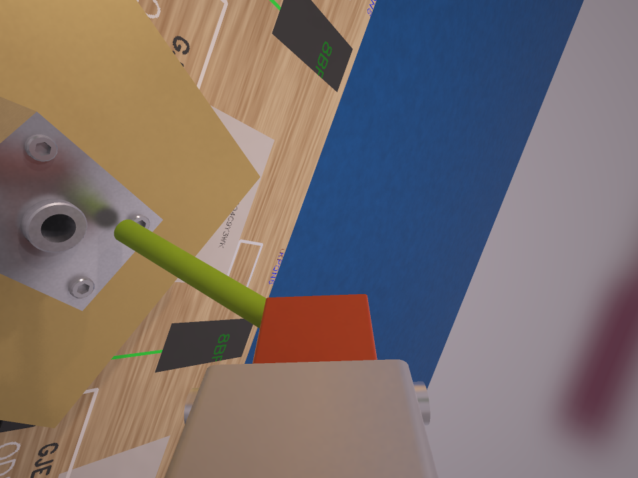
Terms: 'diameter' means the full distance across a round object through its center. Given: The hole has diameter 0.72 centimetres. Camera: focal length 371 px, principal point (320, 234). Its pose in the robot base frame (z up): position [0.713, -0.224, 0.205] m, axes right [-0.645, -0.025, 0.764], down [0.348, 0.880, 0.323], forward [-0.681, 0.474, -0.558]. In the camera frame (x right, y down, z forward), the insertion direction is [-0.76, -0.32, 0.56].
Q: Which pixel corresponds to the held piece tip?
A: (125, 230)

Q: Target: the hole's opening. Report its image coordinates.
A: (58, 228)

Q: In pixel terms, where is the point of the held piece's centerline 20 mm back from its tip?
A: (178, 262)

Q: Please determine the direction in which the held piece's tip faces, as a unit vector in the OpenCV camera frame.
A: [-0.85, -0.41, 0.34]

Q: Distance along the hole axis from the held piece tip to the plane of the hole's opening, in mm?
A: 1.9 mm

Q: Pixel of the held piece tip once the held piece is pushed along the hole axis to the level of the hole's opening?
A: (121, 228)

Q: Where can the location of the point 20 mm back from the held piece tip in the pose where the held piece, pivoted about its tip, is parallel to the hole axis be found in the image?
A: (164, 256)

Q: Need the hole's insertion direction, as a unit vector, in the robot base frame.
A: [0.00, 0.00, -1.00]

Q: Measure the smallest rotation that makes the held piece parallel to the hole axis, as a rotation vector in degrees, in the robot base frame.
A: [10, 10, 0]

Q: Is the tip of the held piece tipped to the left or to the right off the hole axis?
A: Left

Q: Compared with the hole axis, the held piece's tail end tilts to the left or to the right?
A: Right

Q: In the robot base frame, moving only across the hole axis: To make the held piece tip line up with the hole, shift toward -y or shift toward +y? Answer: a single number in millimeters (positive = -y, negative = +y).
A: 5.1

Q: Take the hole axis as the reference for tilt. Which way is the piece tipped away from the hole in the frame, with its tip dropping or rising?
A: rising

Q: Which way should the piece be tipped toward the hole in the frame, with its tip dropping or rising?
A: dropping

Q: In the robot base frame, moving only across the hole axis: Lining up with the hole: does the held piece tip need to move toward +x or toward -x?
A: +x
